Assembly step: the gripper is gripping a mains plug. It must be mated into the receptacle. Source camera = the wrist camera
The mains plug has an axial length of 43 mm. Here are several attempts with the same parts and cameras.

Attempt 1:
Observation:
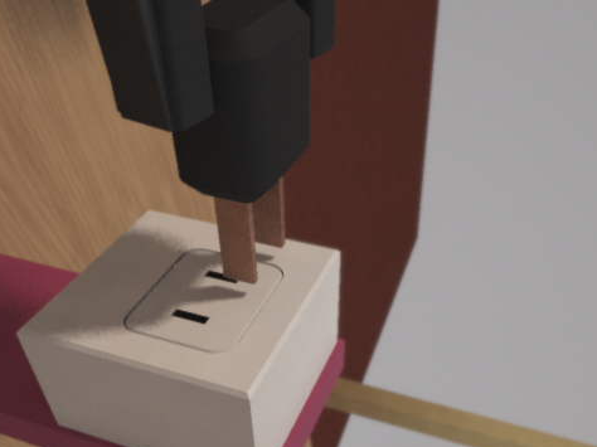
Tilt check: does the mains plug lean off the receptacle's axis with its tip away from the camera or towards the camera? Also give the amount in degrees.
0 deg
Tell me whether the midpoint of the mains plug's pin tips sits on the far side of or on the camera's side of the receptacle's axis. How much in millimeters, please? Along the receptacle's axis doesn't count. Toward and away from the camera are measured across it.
far side, 6.2 mm
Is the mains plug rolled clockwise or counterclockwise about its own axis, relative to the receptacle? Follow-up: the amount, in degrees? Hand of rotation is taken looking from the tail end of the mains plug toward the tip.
clockwise, 1 deg
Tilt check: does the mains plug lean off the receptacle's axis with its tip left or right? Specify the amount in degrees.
0 deg
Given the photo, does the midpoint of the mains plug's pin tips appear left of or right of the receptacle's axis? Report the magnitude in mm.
right, 9.8 mm
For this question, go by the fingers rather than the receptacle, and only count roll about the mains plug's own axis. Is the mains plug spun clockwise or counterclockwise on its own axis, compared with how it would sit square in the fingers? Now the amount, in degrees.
counterclockwise, 11 deg
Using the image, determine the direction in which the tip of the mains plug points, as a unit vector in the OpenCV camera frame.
[0.00, 0.70, 0.71]

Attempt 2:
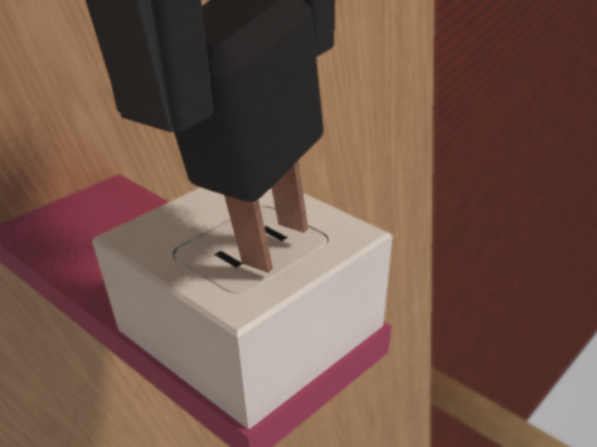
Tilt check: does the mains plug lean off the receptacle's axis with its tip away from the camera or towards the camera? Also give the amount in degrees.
away, 6 deg
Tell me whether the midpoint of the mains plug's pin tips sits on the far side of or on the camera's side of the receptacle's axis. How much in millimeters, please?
camera's side, 4.9 mm
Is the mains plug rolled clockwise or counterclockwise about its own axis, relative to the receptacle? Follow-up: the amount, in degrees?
counterclockwise, 11 deg
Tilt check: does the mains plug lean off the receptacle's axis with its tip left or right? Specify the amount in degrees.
right, 7 deg
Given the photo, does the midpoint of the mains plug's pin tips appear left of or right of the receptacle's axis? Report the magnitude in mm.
right, 4.9 mm
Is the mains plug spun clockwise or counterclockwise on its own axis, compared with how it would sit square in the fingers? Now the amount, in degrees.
0 deg
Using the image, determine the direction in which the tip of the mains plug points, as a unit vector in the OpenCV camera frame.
[0.11, 0.61, 0.79]

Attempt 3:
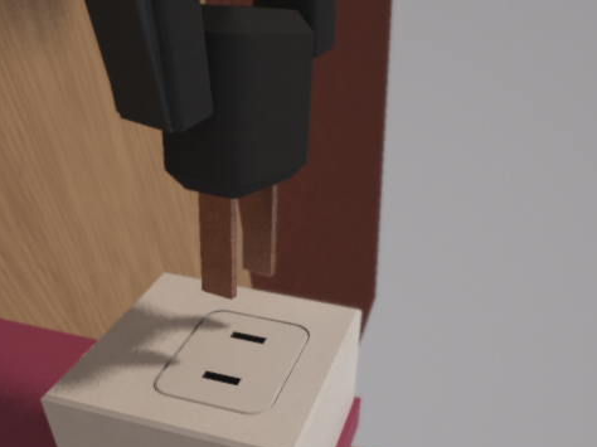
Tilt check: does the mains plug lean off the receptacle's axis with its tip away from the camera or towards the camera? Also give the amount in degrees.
towards, 8 deg
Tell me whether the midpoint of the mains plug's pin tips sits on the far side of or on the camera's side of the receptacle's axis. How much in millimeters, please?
far side, 7.3 mm
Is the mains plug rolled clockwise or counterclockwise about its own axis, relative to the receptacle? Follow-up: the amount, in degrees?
clockwise, 11 deg
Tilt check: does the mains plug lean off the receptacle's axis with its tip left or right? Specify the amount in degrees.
left, 3 deg
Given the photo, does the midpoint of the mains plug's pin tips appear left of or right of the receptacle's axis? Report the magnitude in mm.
right, 1.6 mm
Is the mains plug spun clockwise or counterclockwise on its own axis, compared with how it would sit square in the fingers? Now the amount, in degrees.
counterclockwise, 4 deg
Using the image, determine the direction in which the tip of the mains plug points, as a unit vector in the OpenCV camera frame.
[-0.06, 0.85, 0.53]

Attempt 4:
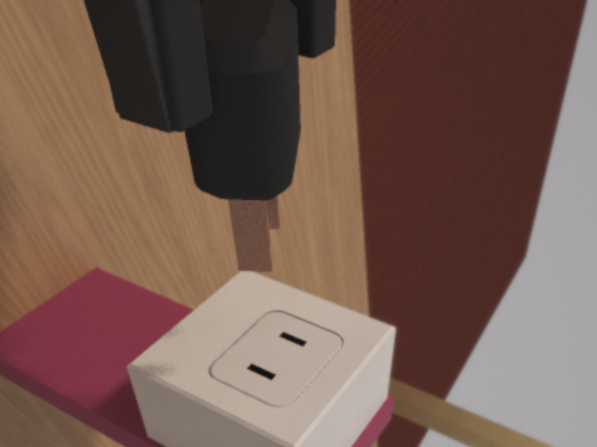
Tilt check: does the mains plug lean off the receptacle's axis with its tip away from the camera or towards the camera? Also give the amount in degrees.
away, 7 deg
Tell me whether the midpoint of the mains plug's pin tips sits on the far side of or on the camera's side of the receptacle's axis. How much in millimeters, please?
far side, 1.8 mm
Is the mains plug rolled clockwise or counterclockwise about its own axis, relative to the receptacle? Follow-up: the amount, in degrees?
counterclockwise, 28 deg
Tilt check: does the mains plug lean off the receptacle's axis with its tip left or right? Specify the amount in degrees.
right, 1 deg
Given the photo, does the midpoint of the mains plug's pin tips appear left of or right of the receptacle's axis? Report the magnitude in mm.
left, 2.2 mm
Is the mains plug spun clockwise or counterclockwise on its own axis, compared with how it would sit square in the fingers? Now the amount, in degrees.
counterclockwise, 28 deg
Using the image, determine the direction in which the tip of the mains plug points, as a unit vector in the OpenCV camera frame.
[0.01, 0.61, 0.79]

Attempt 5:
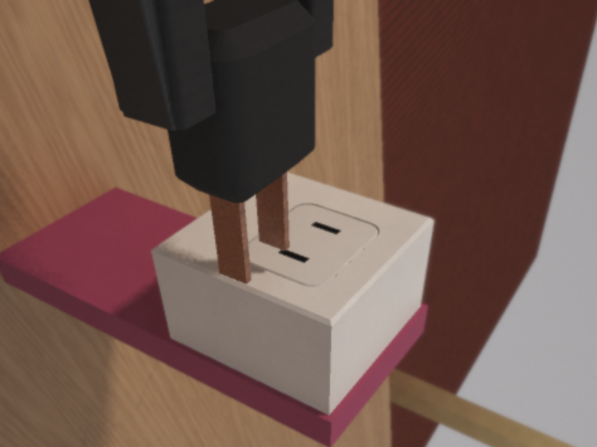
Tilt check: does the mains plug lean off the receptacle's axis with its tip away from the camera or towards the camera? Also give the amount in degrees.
0 deg
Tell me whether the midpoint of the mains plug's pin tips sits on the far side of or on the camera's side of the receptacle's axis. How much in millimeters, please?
camera's side, 14.1 mm
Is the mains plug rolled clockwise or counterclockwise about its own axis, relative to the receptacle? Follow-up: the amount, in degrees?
counterclockwise, 1 deg
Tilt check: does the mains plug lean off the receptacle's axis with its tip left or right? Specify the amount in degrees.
0 deg
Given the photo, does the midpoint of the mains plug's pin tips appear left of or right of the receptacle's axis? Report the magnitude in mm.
left, 11.2 mm
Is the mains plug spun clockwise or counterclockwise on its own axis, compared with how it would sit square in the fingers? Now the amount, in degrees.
0 deg
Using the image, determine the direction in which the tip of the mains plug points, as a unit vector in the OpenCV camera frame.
[0.00, 0.70, 0.71]

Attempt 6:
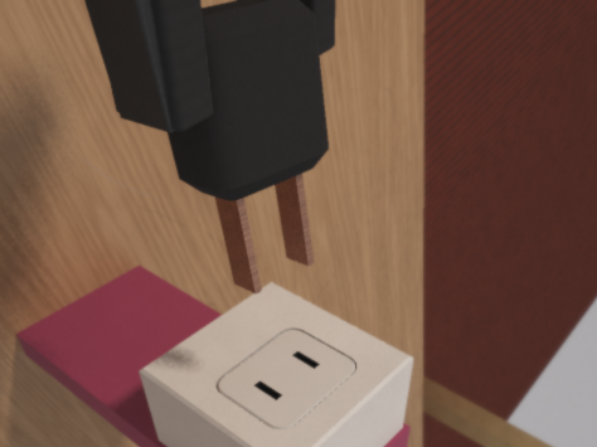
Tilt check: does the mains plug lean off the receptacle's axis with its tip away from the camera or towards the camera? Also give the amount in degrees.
towards, 10 deg
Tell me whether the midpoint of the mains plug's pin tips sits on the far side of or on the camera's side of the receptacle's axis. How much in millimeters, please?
camera's side, 3.7 mm
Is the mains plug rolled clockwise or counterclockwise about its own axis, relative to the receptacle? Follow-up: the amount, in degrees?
clockwise, 6 deg
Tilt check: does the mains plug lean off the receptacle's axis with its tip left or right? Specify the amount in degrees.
right, 6 deg
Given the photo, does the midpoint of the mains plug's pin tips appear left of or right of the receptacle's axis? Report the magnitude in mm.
left, 1.5 mm
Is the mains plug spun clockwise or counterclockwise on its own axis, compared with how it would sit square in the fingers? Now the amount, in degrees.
clockwise, 14 deg
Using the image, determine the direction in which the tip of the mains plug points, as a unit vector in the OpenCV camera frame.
[0.12, 0.80, 0.59]

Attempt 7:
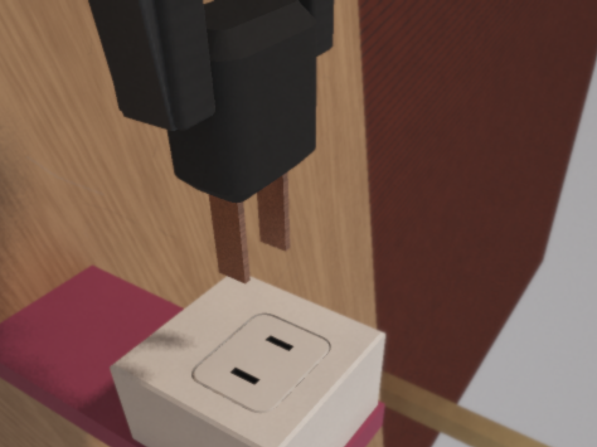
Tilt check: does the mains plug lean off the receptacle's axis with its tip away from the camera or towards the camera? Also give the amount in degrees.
0 deg
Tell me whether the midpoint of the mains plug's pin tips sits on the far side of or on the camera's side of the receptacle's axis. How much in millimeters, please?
camera's side, 0.1 mm
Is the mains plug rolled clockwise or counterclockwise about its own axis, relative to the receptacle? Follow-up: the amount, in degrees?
0 deg
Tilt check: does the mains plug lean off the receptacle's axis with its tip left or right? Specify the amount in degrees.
0 deg
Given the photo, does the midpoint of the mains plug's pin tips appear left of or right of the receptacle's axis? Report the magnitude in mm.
right, 0.1 mm
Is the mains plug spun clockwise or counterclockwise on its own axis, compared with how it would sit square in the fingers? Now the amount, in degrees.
clockwise, 2 deg
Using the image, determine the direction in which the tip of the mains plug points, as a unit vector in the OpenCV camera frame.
[0.00, 0.70, 0.71]

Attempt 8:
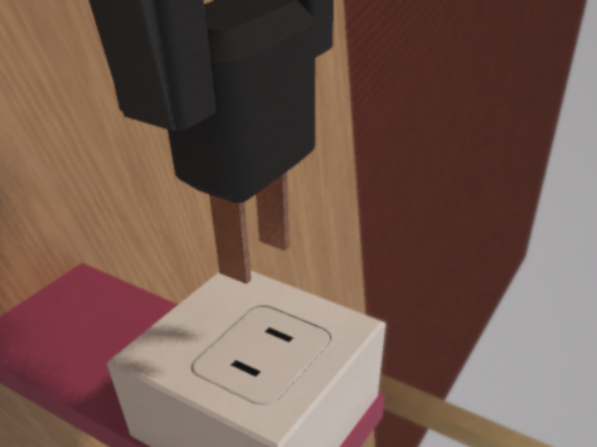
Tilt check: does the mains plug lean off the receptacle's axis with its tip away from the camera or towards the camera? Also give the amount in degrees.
0 deg
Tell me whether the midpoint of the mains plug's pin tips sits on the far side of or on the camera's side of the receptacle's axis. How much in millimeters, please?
0.0 mm
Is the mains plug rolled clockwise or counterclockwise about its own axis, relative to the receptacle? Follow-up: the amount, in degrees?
0 deg
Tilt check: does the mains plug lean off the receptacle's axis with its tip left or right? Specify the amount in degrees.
0 deg
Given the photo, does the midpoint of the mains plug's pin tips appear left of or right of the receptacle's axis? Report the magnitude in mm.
0.0 mm
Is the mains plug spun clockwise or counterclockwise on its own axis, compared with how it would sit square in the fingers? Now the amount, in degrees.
0 deg
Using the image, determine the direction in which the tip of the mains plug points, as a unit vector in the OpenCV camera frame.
[0.00, 0.70, 0.71]
